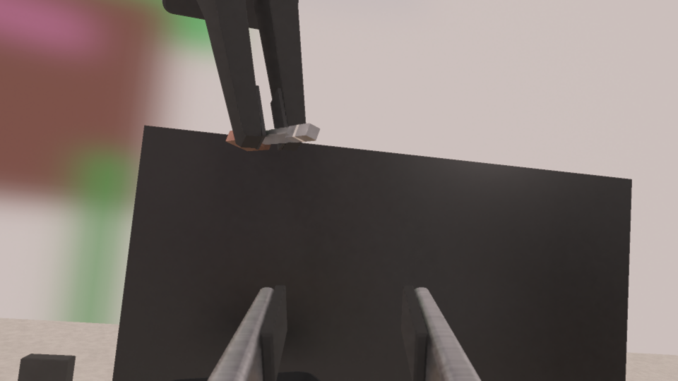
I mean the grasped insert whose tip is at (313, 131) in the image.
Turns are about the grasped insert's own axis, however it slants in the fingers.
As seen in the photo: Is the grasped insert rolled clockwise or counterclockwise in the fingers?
Clockwise

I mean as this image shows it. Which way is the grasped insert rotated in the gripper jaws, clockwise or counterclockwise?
Clockwise

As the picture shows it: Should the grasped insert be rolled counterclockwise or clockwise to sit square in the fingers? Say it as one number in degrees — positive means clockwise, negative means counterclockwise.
-20

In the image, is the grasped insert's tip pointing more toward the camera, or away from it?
Toward
